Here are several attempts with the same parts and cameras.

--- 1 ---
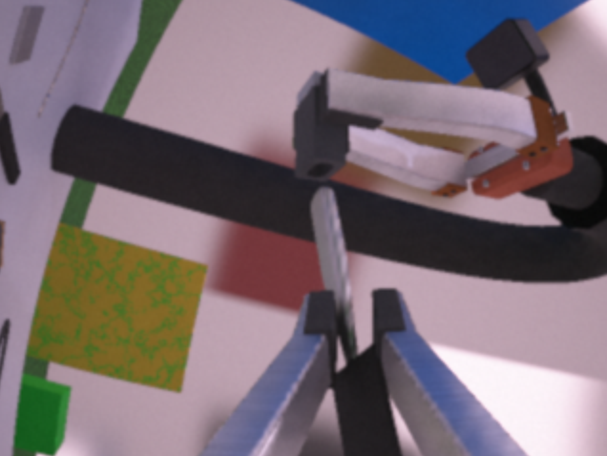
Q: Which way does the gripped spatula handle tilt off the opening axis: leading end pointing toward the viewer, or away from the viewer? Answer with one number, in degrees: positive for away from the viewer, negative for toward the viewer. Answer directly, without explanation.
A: 22
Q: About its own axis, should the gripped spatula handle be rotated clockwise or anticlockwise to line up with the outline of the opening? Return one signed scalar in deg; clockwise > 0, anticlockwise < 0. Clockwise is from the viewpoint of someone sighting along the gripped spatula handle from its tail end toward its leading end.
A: -4
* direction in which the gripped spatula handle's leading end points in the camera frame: [-0.18, -0.85, 0.50]

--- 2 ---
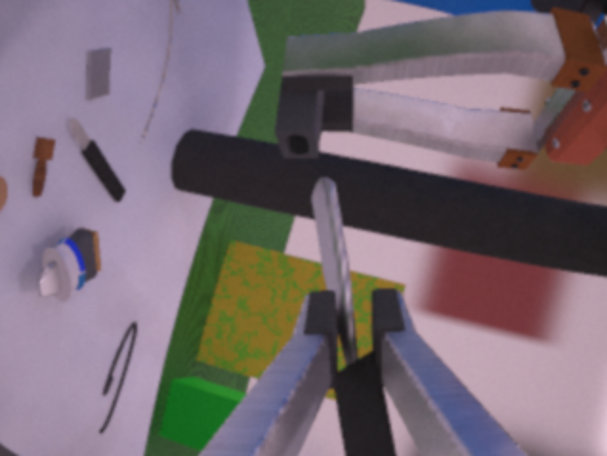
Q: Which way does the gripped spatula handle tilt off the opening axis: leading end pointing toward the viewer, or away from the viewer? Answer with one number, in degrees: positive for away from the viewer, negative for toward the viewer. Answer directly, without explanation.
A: 14
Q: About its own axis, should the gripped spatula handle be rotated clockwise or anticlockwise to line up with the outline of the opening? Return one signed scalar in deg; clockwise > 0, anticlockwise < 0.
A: -28
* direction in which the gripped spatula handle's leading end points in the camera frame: [-0.17, -0.90, 0.40]

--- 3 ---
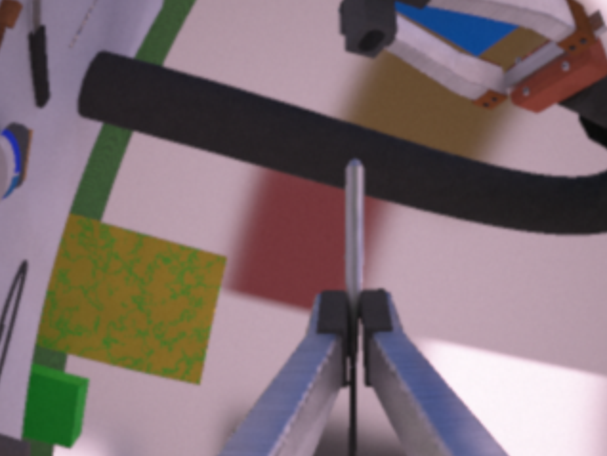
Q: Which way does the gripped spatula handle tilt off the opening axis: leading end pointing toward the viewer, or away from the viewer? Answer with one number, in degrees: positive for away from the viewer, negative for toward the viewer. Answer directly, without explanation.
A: 1
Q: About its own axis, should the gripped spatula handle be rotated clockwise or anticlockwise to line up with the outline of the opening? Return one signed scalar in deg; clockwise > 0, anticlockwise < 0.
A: 25
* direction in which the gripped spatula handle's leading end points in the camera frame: [0.01, -0.99, 0.17]

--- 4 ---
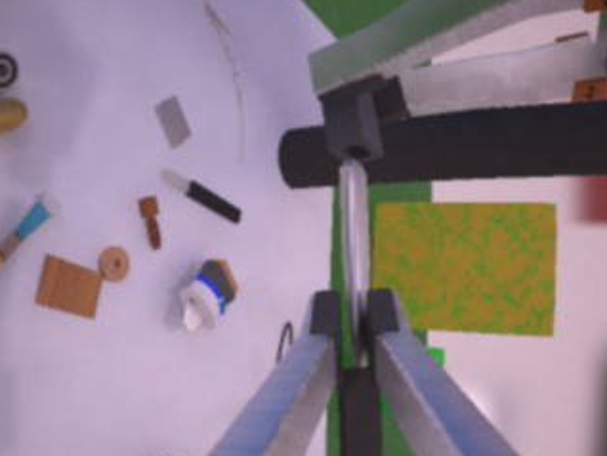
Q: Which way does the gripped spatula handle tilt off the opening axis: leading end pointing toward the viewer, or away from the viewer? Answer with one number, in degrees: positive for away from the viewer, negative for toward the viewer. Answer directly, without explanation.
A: 3
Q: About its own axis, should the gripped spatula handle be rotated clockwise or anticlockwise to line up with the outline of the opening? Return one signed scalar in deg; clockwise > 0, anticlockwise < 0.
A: 3
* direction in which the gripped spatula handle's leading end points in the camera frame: [-0.03, -0.99, 0.15]

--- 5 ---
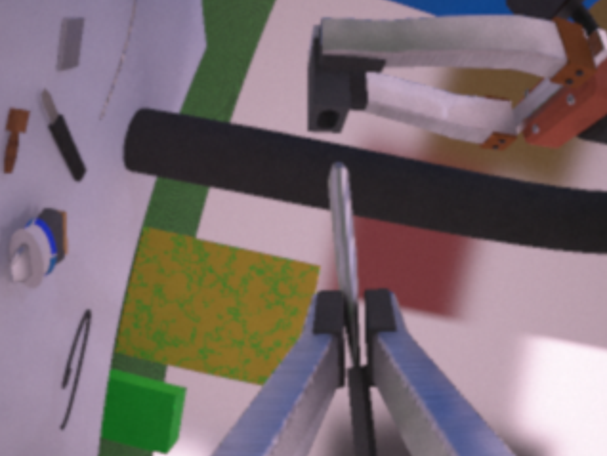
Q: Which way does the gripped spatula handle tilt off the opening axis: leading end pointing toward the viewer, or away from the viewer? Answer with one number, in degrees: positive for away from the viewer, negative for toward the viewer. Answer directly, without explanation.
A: 3
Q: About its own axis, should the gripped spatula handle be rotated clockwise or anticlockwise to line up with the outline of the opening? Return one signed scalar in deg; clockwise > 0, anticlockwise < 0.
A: 1
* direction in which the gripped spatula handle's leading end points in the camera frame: [-0.10, -0.97, 0.21]

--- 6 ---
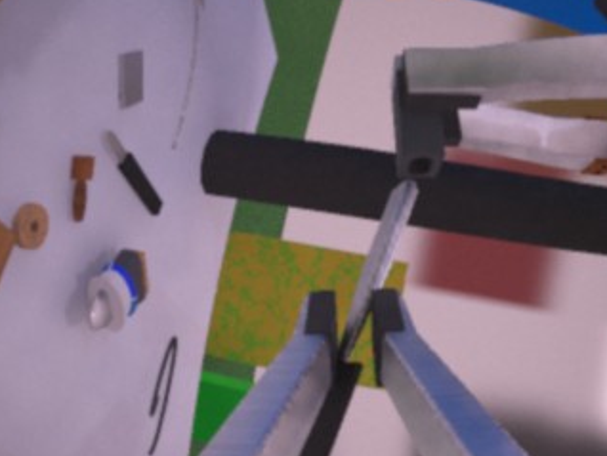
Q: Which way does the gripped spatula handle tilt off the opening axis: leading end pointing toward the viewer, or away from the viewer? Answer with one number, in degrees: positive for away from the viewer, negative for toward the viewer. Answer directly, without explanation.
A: 16
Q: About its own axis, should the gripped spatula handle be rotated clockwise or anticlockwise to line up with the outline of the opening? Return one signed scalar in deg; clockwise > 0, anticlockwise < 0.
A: -27
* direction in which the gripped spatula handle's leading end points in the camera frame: [0.34, -0.88, 0.33]

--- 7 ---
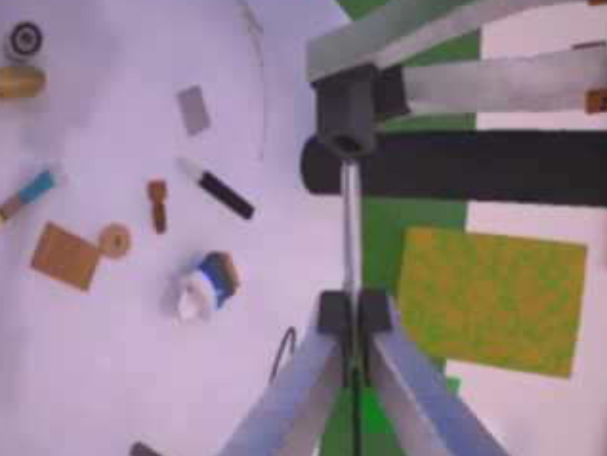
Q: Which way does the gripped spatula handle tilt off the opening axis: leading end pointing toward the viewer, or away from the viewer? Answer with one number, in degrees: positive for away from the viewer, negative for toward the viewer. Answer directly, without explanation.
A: 1
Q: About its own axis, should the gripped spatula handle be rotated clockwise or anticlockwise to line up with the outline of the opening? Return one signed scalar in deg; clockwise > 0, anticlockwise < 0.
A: -25
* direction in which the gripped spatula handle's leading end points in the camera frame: [-0.03, -0.99, 0.16]

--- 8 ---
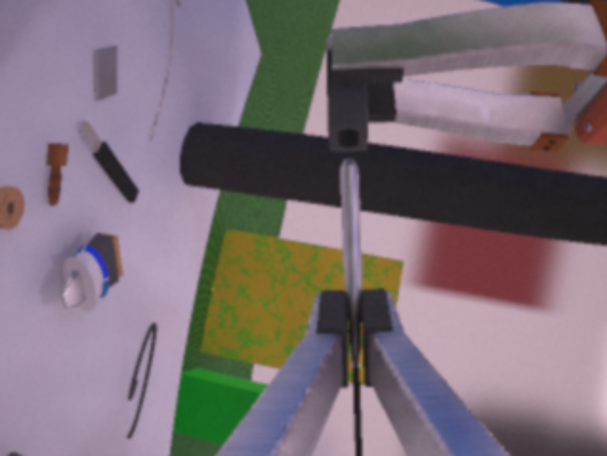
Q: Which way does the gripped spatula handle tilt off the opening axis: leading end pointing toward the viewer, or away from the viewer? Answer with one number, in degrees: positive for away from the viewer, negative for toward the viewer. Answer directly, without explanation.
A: 0
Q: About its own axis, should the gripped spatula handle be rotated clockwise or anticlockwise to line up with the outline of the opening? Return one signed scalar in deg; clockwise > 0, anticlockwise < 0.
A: 0
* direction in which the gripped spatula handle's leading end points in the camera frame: [-0.03, -0.99, 0.15]
